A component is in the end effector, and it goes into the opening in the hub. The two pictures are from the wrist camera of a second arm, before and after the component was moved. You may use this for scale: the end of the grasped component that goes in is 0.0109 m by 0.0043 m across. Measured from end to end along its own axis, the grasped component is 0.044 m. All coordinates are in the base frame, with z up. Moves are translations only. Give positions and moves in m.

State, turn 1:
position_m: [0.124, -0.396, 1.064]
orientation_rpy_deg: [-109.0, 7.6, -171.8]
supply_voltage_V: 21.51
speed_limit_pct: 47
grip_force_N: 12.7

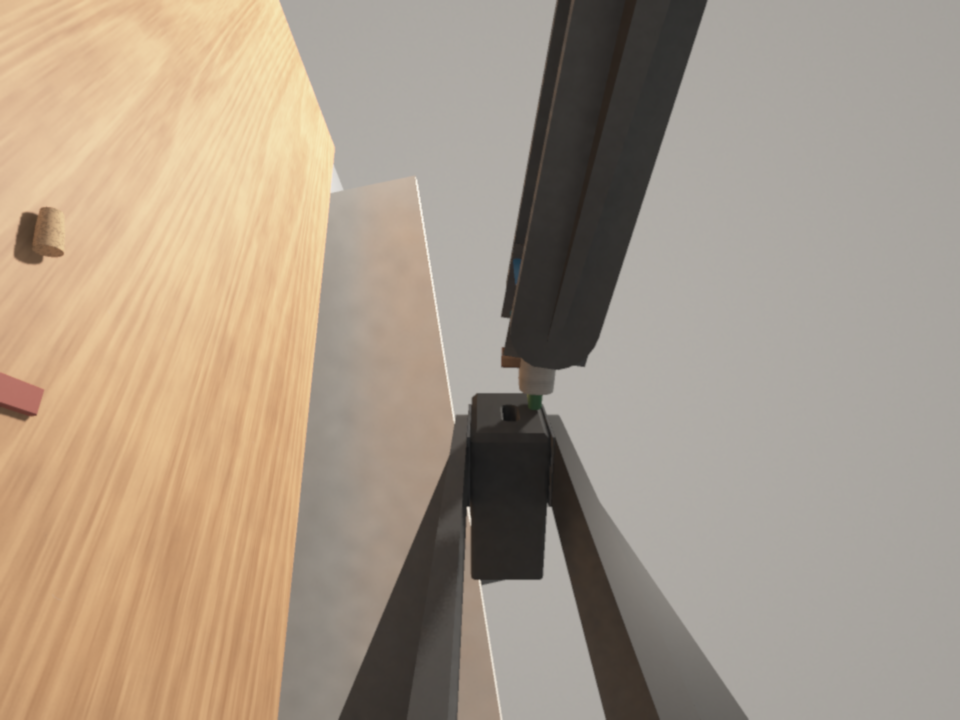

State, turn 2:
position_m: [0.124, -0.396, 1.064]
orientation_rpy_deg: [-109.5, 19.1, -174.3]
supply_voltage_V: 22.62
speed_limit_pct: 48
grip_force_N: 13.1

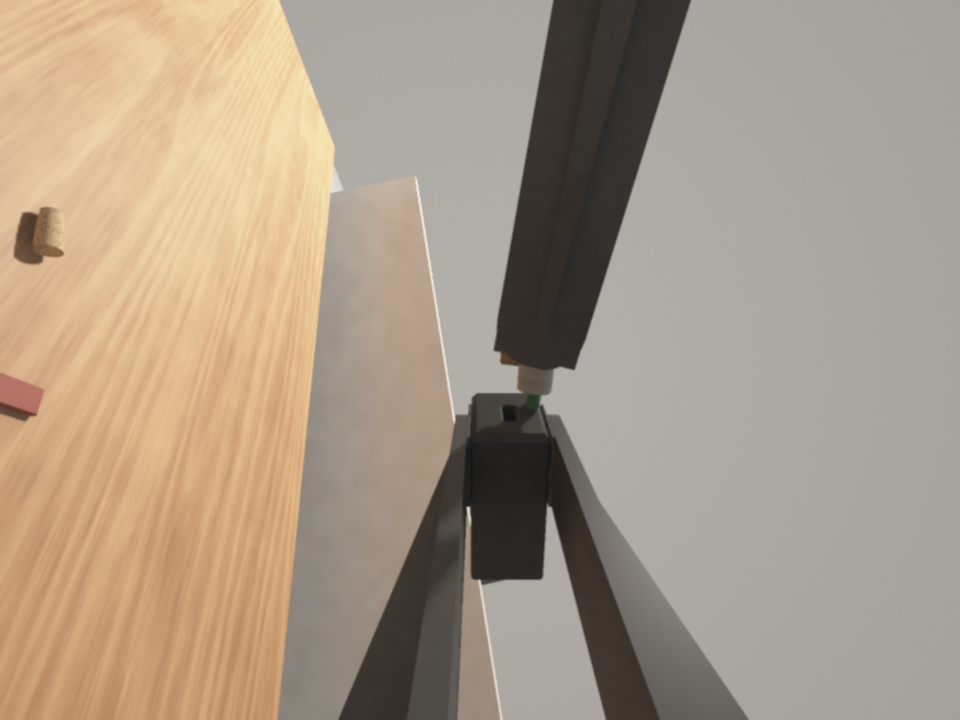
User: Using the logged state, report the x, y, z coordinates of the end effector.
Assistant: [0.124, -0.396, 1.064]
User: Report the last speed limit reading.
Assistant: 48%
